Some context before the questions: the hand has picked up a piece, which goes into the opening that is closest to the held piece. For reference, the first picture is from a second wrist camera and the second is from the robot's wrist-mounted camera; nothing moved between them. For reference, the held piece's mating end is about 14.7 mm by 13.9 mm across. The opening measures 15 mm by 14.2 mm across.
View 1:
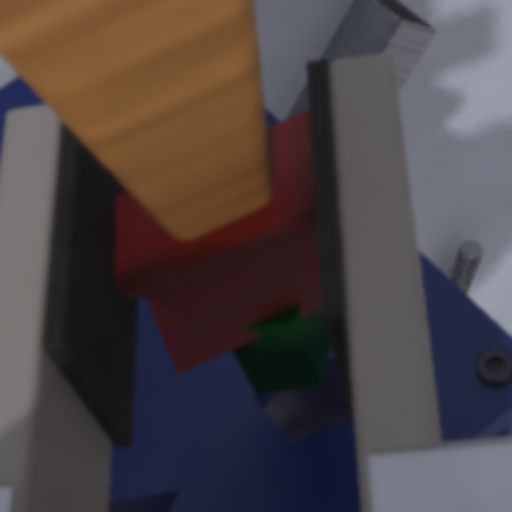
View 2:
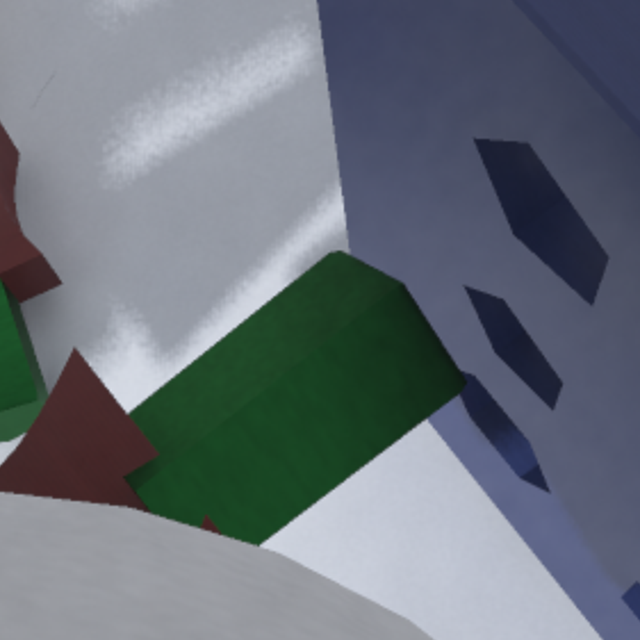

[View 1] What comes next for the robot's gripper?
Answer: Tilt the piece's back end 4.9 degrees away from the viewer, pivoting on its tip. Roll it 15.2 degrees anticlockwise, as seen from its back end. Move the piece 0.6 mm to the right and 1.6 mm toward the viewer. Then guide it straight in.
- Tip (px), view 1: [286, 350]
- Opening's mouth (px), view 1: [306, 393]
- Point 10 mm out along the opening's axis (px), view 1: [295, 362]
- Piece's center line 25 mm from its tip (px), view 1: [250, 272]
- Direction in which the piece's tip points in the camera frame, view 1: [0.24, 0.46, 0.86]
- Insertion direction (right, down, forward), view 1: [0.23, 0.54, 0.81]
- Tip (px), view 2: [402, 327]
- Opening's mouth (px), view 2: [542, 216]
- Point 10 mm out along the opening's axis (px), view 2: [417, 307]
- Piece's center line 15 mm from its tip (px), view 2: [236, 456]
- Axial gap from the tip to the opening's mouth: 11.3 mm
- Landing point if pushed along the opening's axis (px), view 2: [540, 227]
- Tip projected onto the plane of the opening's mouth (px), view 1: [298, 385]

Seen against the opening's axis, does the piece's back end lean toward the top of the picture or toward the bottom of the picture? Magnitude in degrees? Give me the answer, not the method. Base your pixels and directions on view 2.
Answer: Down, 2.1 degrees
